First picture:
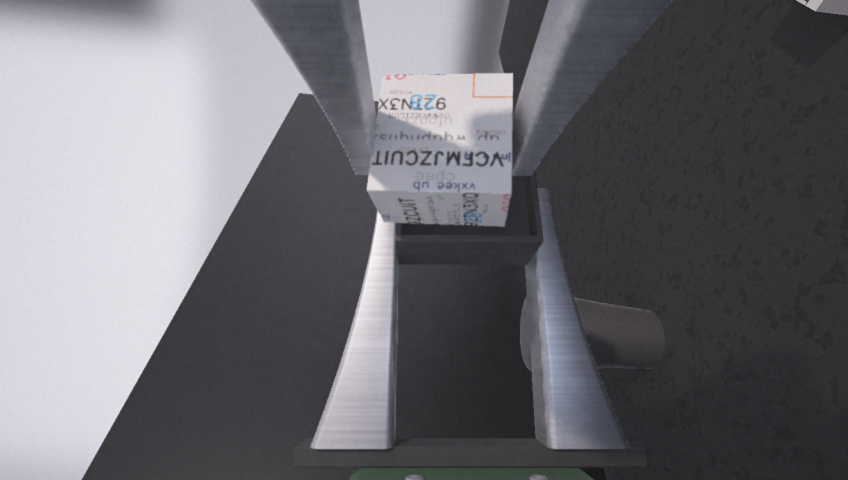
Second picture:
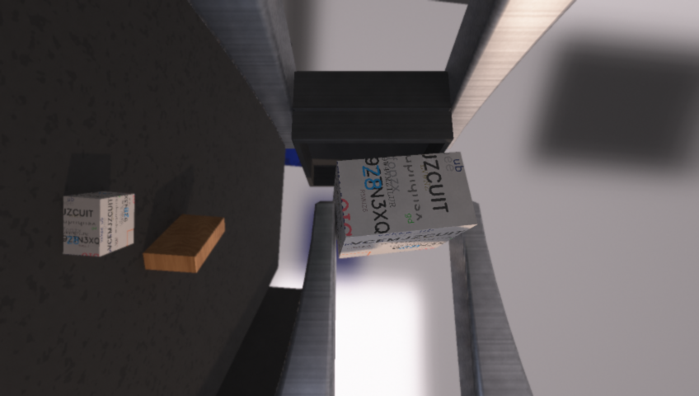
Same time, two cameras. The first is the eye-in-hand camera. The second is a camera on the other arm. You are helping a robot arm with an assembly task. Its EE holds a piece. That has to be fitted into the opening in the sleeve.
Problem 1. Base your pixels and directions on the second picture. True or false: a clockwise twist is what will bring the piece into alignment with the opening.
False

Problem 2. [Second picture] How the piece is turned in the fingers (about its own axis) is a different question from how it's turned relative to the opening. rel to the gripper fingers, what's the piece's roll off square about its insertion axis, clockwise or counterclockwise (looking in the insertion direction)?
clockwise

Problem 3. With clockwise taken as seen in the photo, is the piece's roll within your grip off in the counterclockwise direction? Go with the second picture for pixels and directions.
No

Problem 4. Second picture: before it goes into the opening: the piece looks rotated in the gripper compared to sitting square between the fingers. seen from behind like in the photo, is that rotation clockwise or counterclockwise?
clockwise

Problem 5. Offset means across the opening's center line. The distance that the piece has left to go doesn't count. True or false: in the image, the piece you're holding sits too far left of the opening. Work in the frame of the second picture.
False

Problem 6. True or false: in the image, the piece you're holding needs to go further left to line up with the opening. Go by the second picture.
True

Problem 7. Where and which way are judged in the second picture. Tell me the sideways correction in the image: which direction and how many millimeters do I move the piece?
Left, 7.0 mm

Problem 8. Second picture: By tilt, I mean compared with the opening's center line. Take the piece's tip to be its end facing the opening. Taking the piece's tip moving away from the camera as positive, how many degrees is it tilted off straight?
2°

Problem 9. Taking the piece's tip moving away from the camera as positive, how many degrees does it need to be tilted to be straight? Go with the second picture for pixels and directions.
-2°

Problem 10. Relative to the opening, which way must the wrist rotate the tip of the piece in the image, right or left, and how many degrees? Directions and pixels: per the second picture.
Right, 7 degrees

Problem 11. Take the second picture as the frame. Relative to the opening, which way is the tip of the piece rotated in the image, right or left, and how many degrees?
Left, 7 degrees

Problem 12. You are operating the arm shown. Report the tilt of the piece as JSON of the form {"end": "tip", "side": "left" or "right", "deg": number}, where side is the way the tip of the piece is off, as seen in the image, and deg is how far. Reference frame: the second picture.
{"end": "tip", "side": "left", "deg": 7}
